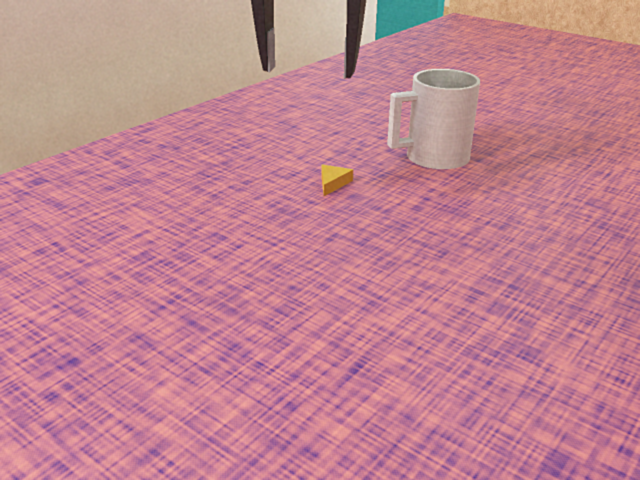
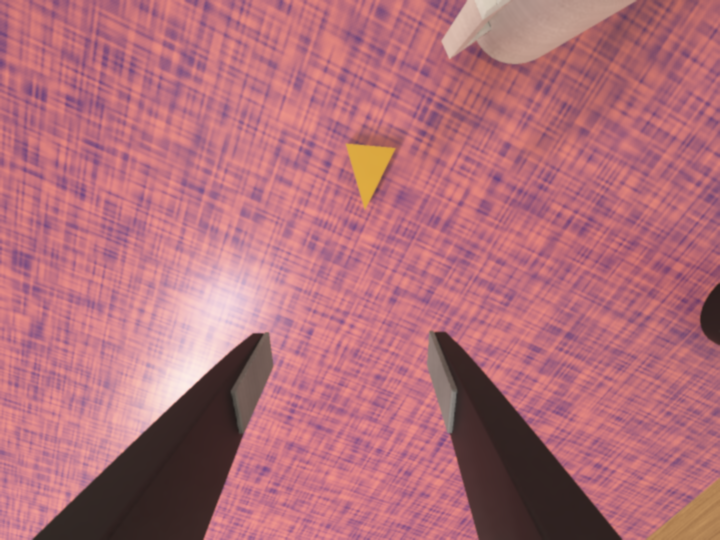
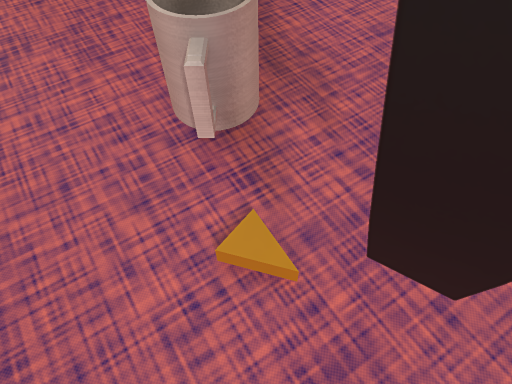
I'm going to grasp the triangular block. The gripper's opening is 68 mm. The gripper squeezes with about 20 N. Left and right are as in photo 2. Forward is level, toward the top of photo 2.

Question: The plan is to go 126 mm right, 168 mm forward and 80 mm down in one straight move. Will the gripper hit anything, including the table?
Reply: Yes.
